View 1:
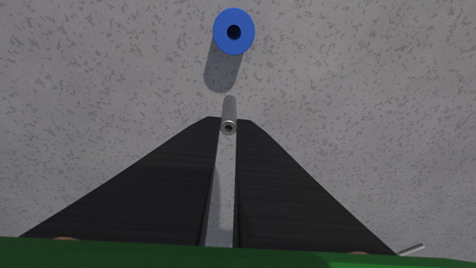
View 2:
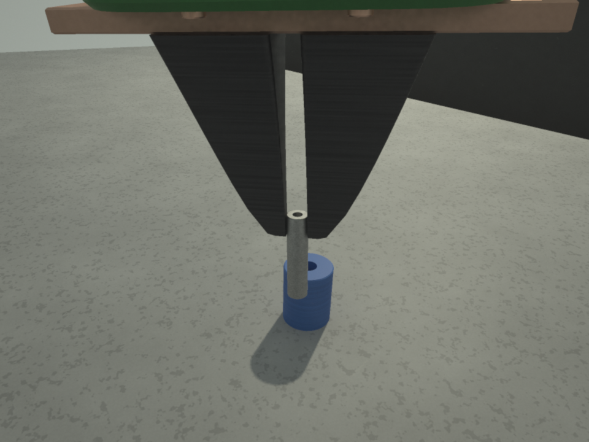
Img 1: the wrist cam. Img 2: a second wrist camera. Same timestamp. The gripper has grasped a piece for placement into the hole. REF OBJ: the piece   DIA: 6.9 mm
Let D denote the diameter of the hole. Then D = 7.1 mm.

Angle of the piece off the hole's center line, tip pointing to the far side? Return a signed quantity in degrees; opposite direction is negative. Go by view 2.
0

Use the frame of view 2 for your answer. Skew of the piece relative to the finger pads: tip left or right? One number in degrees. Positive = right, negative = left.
-1

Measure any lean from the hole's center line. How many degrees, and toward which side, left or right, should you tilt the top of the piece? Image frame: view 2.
2 degrees, right

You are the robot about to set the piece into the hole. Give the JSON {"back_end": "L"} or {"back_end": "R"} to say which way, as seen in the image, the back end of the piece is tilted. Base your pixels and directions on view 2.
{"back_end": "L"}

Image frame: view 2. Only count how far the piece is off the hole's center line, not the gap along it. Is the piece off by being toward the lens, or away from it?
Toward the lens, 31.6 mm.
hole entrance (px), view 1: (233, 32)
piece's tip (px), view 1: (229, 101)
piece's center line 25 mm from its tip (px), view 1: (228, 122)
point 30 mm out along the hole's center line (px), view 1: (236, 39)
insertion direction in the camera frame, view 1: [-0.05, -0.52, 0.85]
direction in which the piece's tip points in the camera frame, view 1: [-0.02, -0.52, 0.85]
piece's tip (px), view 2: (297, 292)
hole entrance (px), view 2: (308, 265)
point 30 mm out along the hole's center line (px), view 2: (311, 200)
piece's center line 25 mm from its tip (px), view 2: (297, 228)
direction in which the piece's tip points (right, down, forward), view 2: [0.00, 0.89, 0.46]
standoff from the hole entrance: 9.9 mm
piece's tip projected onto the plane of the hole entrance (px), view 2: (296, 315)
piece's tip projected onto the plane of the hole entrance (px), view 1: (229, 94)

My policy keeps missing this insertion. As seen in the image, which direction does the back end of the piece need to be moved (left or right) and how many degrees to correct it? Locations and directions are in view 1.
Right, 2 degrees

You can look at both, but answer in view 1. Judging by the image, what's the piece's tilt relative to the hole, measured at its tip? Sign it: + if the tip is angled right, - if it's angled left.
2°
